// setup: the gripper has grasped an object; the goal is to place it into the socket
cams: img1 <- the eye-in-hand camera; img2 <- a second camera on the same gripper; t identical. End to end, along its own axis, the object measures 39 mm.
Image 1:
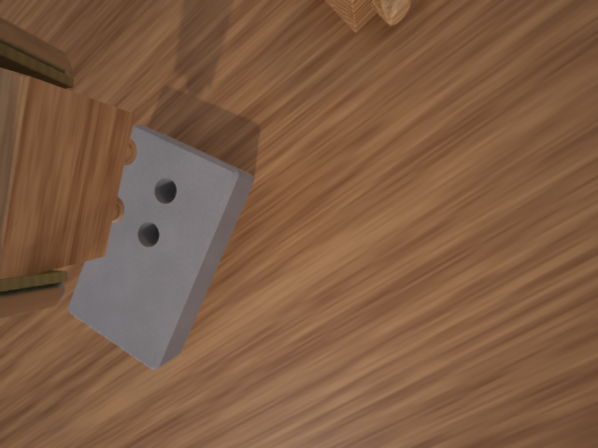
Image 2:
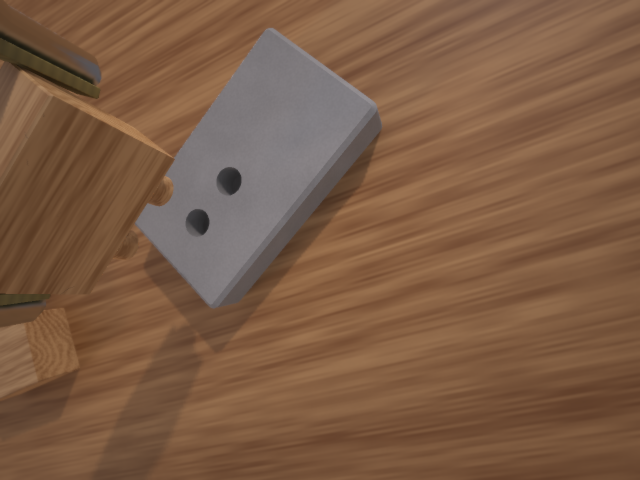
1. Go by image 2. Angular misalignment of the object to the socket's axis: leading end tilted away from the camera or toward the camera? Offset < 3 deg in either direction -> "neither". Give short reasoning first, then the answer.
If it were straight, the object would be seen about 44° from end-on
It's seen about 48° from end-on
Its rear end leans 48 - 44 = 4° away from the camera, so its leading end points toward the camera
Final answer: Toward
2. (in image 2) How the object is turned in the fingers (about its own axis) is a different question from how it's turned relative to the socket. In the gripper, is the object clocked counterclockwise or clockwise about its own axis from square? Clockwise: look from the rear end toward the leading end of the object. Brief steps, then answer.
Across its leading end, its midline runs from (121, 257) to (170, 179)
Square in the fingers, that would run from (129, 263) to (161, 174)
So it's rolled about 16° clockwise
Final answer: Clockwise
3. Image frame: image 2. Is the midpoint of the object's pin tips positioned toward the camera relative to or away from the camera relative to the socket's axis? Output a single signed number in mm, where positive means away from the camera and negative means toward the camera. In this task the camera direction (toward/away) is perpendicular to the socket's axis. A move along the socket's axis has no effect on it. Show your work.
Image 2: leading end at (145, 218), socket at (212, 202)
Image 1: leading end at (119, 180), socket at (156, 212)
Let g be the gap along the axis, d the offset away from image 2's camera, and s the offset downward in image 2
s ≈ 9.1 mm
In image 2 it looks 16.5 mm out along the axis: 0.57 g + 0.82 d - 0.05 s = 16.5
In image 1 it looks 10.9 mm out along the axis: 0.62 g - 0.78 d + 0.1 s = 10.9
Solving: g = 22.5 mm, d = 5.1 mm
Final answer: +5.1
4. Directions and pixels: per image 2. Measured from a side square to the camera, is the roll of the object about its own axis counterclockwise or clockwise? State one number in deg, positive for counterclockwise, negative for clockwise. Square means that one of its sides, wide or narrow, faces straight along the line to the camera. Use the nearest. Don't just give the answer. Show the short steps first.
Across its leading end, its midline runs from (121, 257) to (170, 179)
Square to the camera, that would run from (131, 264) to (158, 173)
So it's rolled about 21° clockwise
Final answer: -21
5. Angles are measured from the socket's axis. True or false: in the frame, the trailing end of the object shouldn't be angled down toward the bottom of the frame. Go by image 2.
False
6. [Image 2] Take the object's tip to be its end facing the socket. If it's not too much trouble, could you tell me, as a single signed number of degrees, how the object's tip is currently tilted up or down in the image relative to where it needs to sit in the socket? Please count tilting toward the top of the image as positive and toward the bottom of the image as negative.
-5°
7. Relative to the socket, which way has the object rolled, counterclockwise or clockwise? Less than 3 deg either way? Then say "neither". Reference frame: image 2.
Counterclockwise
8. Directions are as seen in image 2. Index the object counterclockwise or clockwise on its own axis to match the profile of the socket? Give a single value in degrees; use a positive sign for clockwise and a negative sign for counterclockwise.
+7
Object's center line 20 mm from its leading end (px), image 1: (61, 176)
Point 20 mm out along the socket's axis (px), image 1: (114, 211)
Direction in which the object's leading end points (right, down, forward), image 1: [0.19, -0.10, 0.98]
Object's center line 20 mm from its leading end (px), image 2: (75, 199)
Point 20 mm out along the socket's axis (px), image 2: (172, 191)
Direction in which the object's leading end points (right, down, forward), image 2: [0.35, 0.15, 0.93]
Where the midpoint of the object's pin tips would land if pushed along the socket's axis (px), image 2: (195, 225)
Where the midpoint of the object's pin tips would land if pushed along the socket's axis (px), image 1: (166, 187)
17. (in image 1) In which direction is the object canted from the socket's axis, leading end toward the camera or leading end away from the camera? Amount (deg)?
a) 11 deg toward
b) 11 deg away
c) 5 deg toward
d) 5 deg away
d
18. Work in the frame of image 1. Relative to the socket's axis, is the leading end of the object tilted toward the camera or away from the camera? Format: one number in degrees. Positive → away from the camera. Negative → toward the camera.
+5
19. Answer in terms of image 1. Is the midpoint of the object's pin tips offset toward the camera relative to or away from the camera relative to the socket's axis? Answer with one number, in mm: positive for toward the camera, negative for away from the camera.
+3.3
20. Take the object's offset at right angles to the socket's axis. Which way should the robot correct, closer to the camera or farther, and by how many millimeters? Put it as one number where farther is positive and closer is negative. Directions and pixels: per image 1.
+3.3 mm
